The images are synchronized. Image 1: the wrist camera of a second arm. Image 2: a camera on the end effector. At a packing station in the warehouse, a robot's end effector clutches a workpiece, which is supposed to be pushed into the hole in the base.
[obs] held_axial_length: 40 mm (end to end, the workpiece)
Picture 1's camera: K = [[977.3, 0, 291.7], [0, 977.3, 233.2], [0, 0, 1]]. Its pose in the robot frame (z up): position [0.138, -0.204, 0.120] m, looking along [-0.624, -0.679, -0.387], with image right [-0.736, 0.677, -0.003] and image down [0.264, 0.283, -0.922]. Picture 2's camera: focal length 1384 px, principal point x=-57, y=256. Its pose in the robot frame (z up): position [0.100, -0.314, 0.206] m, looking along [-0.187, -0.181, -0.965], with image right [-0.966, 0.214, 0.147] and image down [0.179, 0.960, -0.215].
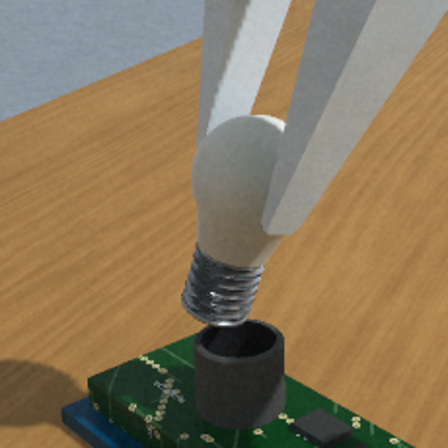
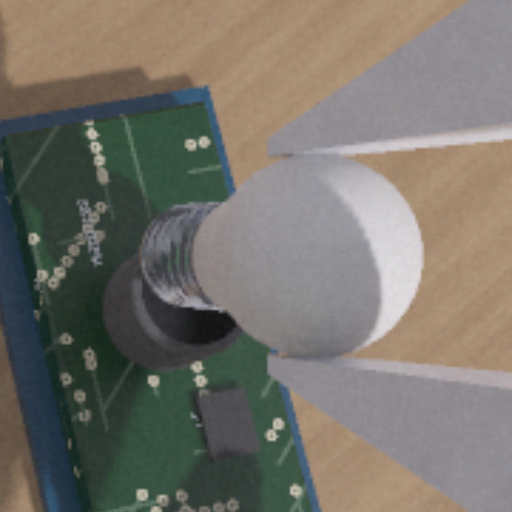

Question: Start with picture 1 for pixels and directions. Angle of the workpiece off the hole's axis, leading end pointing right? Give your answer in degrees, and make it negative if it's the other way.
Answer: -16.5
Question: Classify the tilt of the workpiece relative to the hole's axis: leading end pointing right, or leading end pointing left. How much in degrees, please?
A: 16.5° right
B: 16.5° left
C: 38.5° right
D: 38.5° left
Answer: B
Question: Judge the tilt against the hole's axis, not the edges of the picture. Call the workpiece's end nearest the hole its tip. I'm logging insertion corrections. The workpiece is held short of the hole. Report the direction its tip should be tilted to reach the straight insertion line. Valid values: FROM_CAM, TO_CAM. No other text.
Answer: TO_CAM
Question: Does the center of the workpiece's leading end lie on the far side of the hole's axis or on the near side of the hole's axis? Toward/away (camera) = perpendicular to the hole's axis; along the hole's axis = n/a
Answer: far side
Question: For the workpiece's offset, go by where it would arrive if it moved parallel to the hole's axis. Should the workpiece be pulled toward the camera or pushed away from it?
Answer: pulled
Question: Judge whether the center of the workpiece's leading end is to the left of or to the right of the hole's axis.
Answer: left
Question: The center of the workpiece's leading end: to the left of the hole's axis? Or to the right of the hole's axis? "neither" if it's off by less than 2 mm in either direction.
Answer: left
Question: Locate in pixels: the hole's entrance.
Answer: x=238, y=338
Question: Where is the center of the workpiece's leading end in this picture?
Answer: x=214, y=308
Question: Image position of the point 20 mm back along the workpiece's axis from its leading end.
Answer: x=241, y=220
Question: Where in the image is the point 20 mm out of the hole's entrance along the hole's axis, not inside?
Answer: x=236, y=245
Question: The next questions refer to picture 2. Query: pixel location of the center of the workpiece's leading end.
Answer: x=183, y=255
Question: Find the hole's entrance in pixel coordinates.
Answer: x=194, y=291
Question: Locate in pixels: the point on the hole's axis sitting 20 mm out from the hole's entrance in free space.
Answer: x=246, y=260
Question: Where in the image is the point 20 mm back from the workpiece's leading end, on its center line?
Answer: x=269, y=255
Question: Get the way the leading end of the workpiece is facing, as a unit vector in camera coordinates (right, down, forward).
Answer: [-0.35, 0.00, 0.93]
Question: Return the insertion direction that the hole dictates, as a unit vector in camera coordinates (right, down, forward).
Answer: [-0.15, 0.22, 0.97]
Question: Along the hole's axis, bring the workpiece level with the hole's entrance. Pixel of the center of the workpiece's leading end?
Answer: x=169, y=265
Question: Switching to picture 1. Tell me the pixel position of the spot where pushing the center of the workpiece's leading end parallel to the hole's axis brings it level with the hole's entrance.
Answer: x=215, y=335
